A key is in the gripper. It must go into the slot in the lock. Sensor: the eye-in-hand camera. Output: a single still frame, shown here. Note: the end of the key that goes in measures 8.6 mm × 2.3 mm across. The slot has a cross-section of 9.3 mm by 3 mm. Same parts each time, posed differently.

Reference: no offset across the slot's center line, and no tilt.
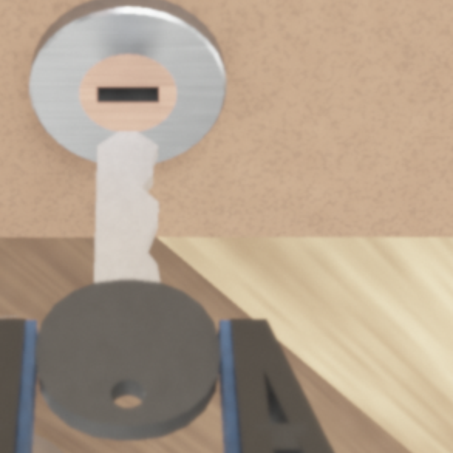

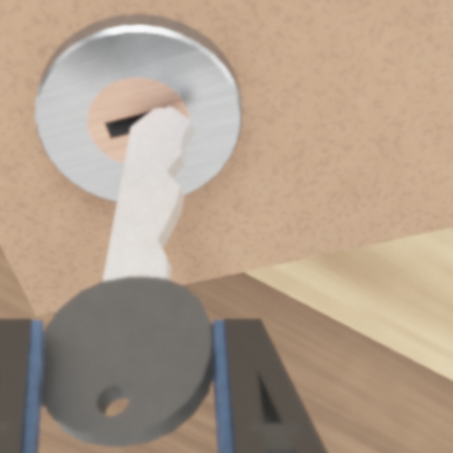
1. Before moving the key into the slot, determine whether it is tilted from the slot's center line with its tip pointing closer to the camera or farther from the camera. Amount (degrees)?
closer, 15 deg

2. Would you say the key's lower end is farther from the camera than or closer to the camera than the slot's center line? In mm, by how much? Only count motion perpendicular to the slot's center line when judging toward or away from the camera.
closer, 2.1 mm

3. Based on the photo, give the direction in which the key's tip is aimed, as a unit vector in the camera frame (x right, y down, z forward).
[0.14, -0.86, 0.49]

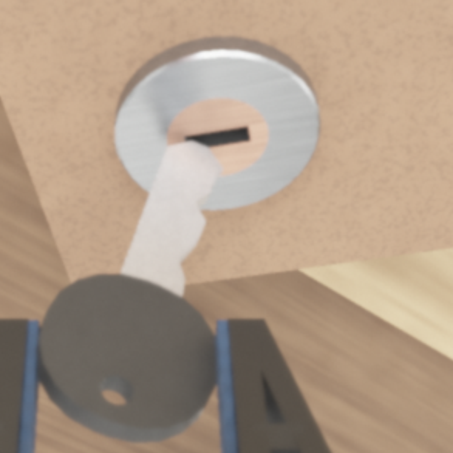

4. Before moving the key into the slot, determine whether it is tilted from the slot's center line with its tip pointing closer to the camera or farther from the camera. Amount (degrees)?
farther, 4 deg

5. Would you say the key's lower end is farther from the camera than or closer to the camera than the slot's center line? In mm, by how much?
farther, 1.4 mm

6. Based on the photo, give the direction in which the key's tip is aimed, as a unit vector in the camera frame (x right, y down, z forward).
[0.25, -0.75, 0.62]

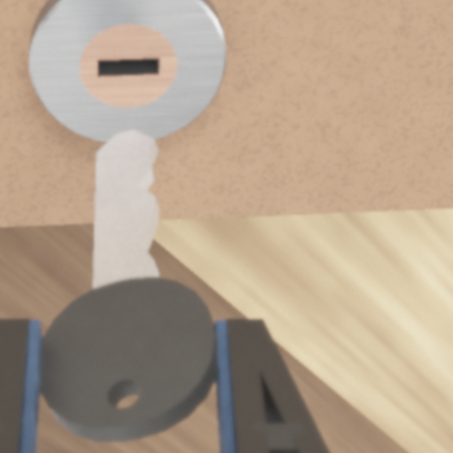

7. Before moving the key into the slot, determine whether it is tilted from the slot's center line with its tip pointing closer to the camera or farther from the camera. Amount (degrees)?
closer, 2 deg

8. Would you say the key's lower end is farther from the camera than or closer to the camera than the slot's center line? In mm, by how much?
farther, 3.5 mm

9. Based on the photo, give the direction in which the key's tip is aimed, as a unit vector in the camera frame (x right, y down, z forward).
[0.00, -0.79, 0.61]

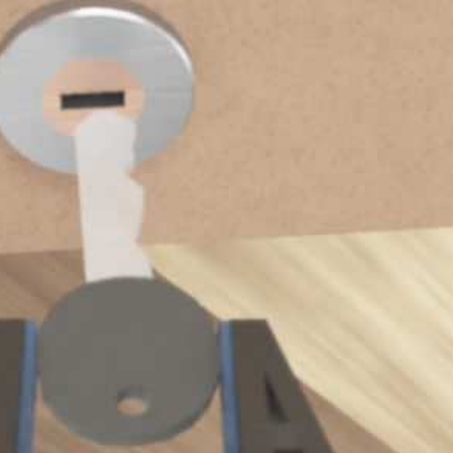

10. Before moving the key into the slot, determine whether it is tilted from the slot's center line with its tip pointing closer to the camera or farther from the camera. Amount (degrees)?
closer, 7 deg

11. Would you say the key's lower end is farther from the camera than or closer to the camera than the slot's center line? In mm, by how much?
farther, 0.4 mm

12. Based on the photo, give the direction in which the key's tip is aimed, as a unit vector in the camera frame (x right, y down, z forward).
[-0.08, -0.86, 0.51]

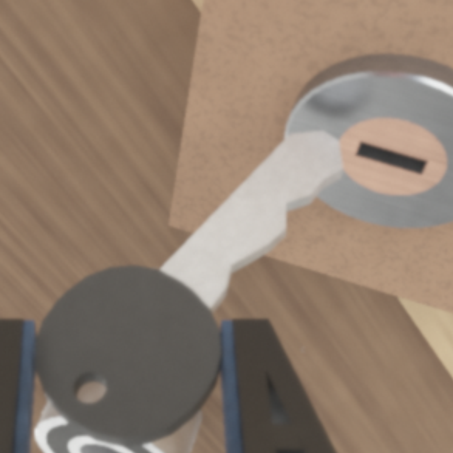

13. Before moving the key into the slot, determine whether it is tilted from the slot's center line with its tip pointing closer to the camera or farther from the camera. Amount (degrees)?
closer, 10 deg

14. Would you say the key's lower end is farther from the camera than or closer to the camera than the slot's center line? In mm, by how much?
closer, 3.3 mm

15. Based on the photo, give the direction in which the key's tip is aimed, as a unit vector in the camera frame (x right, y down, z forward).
[0.67, -0.70, 0.23]

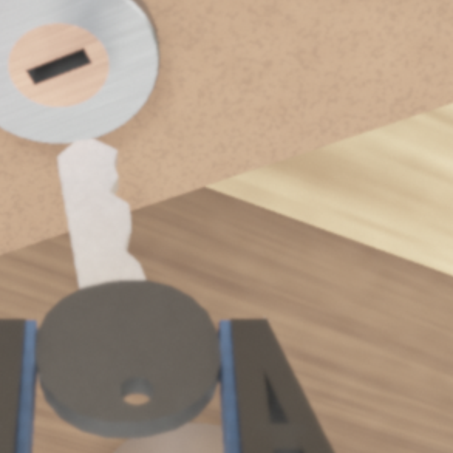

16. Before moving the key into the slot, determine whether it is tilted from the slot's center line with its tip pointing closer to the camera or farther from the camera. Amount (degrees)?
farther, 1 deg

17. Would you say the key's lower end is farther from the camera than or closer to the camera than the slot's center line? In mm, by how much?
farther, 7.2 mm

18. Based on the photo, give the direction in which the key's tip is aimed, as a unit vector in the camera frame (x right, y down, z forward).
[-0.16, -0.76, 0.63]

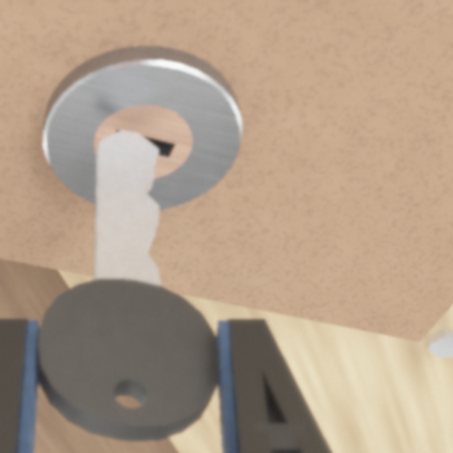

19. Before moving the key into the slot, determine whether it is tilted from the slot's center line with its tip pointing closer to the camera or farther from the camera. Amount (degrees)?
farther, 1 deg

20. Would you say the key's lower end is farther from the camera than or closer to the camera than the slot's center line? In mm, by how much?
closer, 3.5 mm

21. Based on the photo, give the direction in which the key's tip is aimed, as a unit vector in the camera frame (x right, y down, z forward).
[0.00, -0.79, 0.61]
